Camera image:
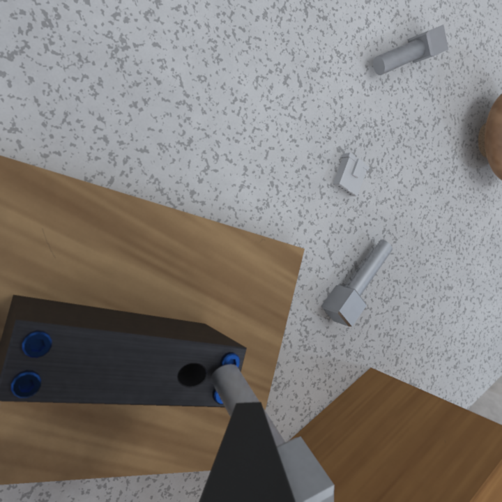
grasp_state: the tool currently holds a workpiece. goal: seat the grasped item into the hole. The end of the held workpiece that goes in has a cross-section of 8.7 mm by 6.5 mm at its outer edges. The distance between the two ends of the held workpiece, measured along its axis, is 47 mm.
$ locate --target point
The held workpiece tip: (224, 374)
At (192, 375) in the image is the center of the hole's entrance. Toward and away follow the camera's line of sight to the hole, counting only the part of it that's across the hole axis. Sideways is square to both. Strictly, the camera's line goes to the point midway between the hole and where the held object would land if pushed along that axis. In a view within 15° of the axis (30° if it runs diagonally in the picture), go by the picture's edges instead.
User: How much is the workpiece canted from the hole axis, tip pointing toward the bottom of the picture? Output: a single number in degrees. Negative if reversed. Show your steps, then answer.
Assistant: Tip at (224, 374)
30 mm back along its center line: (271, 454)
If it were straight, that would be at (284, 419)
The difference has a component of 35.4 px toward the bottom of the picture
At about 4.52 px/mm, that's 35.4 / 4.52 = 7.8 mm
Its back end leans asin(7.8 / 30) = 15° that way, so its tip points toward the top of the picture
=> -15
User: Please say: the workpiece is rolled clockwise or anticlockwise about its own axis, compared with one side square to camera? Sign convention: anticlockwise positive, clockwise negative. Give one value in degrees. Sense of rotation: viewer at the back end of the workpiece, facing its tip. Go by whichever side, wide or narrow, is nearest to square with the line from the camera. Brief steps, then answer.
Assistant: Across its tip, its midline runs from (210, 379) to (238, 369)
Square to the camera, that would run from (212, 382) to (237, 366)
So it's rolled about 16° clockwise
=> -16
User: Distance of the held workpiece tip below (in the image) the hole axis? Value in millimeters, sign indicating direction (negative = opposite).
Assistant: -5.9
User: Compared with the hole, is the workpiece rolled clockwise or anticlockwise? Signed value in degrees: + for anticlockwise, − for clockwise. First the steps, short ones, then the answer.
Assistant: Across its tip, its midline runs from (210, 379) to (238, 369)
Matched to the hole, that would run from (211, 373) to (236, 375)
So it's rolled about 30° anticlockwise
=> 30
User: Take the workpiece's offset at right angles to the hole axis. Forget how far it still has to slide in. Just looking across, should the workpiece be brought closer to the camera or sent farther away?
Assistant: closer
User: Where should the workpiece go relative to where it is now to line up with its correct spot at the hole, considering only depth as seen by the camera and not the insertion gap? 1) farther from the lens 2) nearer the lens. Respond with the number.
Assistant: 2
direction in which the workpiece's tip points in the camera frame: [-0.42, -0.37, 0.83]
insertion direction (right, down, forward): [-0.52, -0.09, 0.85]
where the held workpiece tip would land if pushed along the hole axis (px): (220, 371)
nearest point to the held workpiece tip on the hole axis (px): (196, 378)
